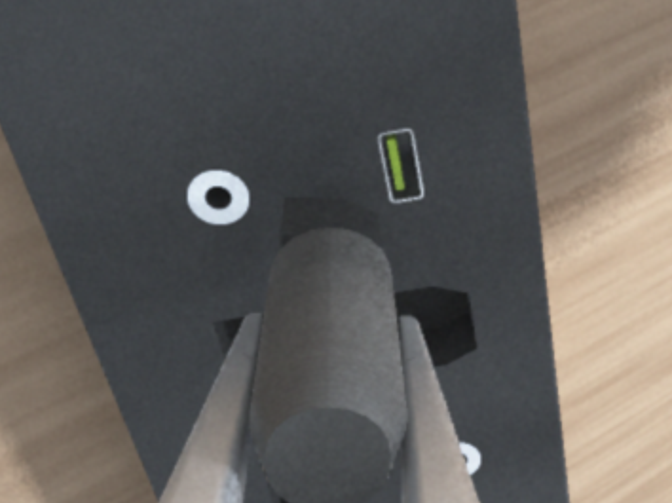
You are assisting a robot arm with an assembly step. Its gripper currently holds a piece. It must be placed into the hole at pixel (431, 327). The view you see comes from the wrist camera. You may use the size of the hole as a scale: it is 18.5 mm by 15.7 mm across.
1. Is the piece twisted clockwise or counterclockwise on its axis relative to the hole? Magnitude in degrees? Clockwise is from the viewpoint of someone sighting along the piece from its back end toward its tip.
Clockwise, 12 deg
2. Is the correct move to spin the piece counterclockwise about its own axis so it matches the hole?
Yes
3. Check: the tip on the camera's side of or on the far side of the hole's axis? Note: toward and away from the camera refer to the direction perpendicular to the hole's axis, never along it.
Camera's side
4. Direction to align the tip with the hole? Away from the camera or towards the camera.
Away
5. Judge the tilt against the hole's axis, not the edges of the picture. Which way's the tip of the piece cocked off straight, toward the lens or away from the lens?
Away
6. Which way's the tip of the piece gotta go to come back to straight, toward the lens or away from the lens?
Toward
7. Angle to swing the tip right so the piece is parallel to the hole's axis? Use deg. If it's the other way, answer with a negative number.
+1
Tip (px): (331, 245)
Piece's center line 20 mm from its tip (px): (330, 320)
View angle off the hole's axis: 39 deg
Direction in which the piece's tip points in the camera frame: [-0.04, -0.38, 0.92]
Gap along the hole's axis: 0.0073 m
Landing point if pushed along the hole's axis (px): (332, 222)
